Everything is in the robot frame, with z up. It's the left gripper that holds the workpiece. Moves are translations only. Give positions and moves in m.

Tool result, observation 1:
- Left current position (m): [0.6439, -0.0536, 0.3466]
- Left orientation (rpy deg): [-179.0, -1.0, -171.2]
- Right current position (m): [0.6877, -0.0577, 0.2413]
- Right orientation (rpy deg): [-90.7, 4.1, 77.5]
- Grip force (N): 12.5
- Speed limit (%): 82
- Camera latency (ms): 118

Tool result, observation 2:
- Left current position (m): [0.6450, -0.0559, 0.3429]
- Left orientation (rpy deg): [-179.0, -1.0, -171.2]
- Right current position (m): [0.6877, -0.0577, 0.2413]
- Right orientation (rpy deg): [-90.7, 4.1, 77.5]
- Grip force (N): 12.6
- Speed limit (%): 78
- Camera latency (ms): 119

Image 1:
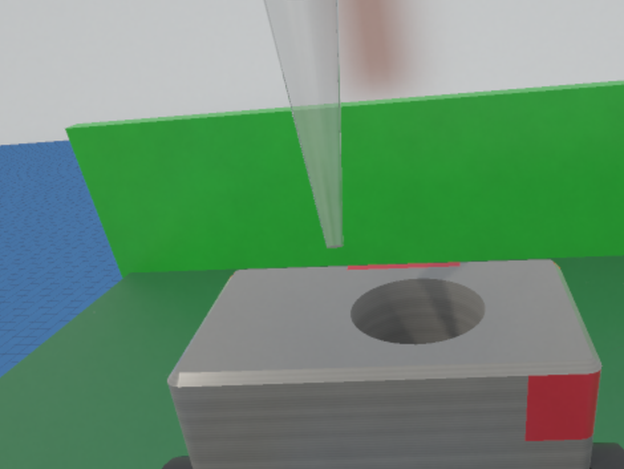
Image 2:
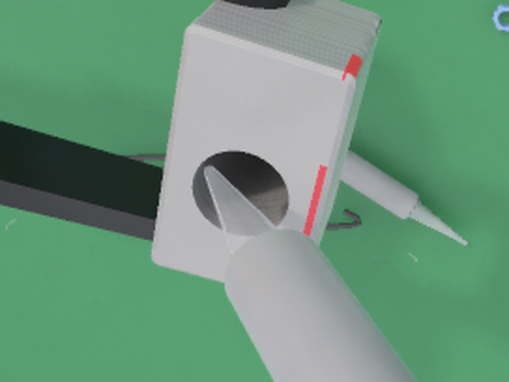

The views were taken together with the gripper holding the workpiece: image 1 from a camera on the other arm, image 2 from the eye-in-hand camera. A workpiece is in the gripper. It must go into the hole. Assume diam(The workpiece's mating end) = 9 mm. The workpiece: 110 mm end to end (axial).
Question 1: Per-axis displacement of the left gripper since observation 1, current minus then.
[0.0011, -0.0023, -0.0037]
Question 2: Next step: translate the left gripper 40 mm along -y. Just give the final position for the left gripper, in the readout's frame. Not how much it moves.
[0.6450, -0.0959, 0.3429]
